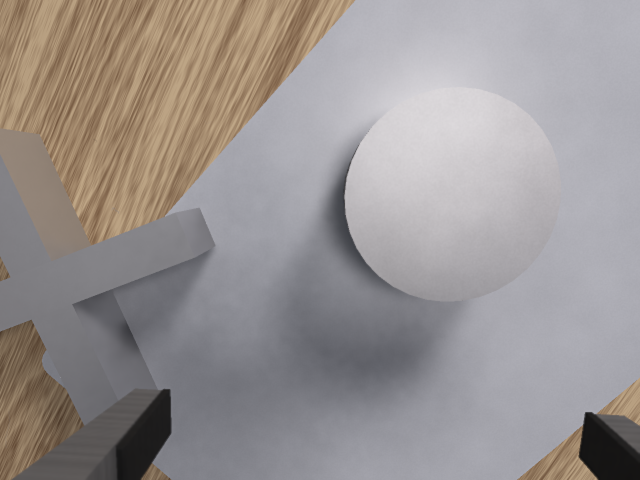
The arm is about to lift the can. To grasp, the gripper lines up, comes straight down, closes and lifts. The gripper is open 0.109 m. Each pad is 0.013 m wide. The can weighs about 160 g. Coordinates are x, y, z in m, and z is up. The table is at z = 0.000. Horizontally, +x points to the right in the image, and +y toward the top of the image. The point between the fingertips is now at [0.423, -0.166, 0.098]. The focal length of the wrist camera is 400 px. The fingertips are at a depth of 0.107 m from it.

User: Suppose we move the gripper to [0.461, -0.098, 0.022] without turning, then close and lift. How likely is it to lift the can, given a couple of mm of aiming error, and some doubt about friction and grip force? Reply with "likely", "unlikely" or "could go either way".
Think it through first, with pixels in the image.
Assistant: Open fingertips: [321, 165] and [580, 173]
Their height above the table: 0.022 m
Way in: clear.
The fingers overlap it by 0.013 m from their tips.
Width at the pads: 0.083 m
Once gripped, the pads press on it about 5° from head-on.
Weight: about 160 g
Center of mass: [440, 196], 0.012 m horizontally from the middle of where it's gripped
The pads can hold that.
Answer: likely
